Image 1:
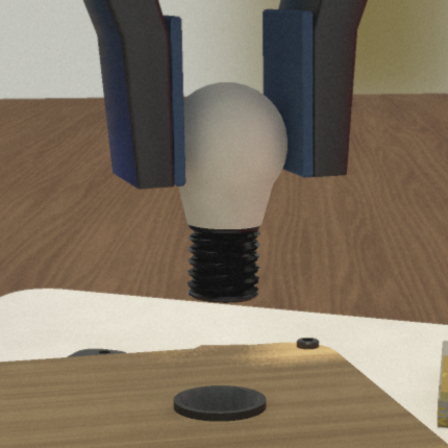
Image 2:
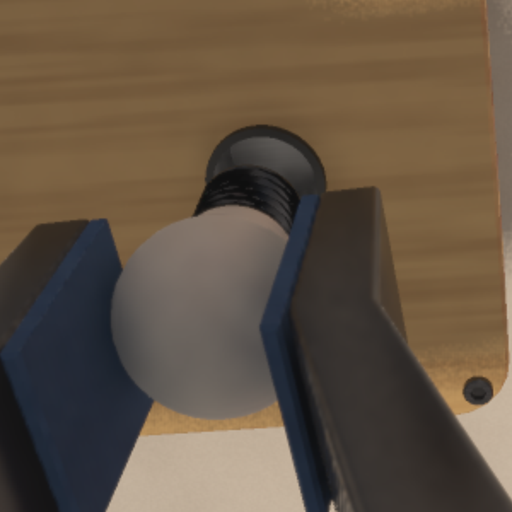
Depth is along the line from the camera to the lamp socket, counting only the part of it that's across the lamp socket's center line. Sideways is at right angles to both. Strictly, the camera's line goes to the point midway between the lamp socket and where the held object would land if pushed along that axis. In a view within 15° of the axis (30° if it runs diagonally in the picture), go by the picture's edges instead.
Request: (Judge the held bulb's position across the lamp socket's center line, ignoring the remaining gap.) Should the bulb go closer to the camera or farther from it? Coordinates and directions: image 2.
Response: Farther
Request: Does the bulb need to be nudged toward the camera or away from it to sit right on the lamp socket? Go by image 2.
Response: Away from it
